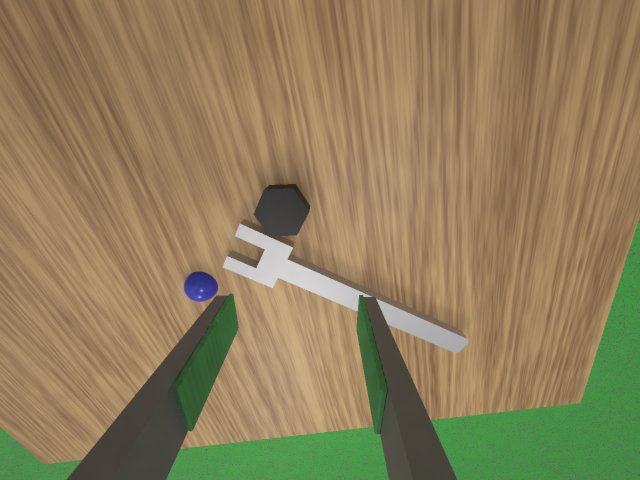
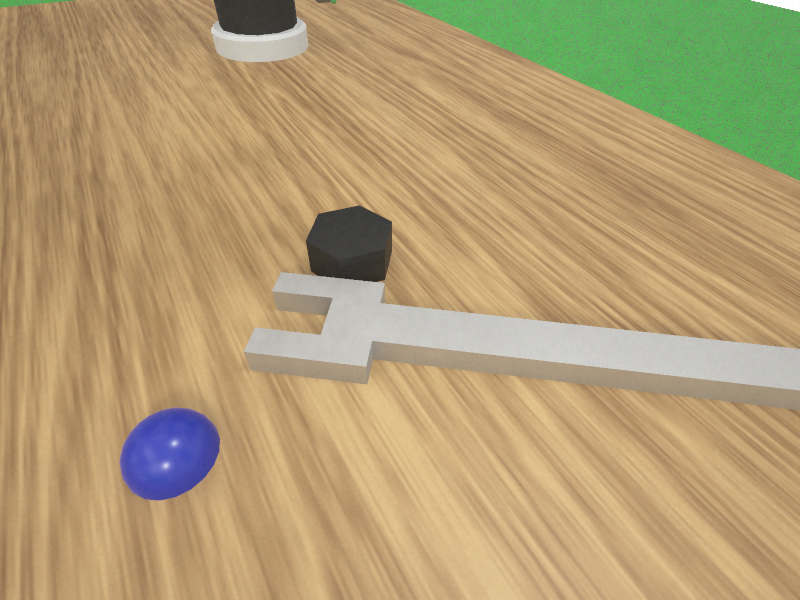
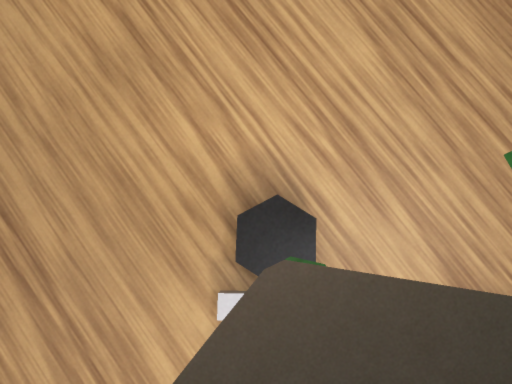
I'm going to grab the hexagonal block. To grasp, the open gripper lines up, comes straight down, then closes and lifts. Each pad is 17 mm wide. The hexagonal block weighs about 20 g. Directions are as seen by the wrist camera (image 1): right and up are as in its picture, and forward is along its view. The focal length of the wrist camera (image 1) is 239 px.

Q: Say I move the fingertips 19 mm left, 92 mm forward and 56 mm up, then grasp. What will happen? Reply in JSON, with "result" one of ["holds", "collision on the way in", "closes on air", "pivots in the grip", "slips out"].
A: {"result": "holds"}

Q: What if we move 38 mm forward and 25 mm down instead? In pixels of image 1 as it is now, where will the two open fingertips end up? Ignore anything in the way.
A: (260, 336) and (346, 337)

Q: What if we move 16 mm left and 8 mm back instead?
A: (186, 315) and (318, 317)
